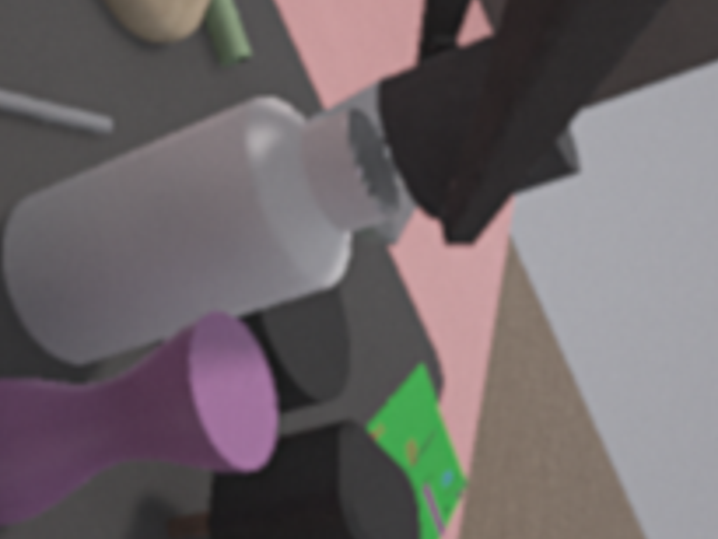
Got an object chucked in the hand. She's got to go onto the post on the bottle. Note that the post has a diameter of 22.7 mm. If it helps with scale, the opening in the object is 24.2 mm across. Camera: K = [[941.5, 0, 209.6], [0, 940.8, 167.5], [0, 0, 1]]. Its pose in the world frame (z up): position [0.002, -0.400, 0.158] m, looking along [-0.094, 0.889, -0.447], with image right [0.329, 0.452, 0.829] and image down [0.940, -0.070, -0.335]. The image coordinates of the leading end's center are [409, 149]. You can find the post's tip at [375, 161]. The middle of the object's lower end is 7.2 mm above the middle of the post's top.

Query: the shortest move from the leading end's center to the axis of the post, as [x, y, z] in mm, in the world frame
[-0.1, 0.1, 0.0]

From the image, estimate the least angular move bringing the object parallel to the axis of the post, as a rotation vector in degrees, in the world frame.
[0, 0, 0]
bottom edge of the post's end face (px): [395, 213]
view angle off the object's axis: 75°
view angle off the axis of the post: 73°
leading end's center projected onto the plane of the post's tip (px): [375, 161]
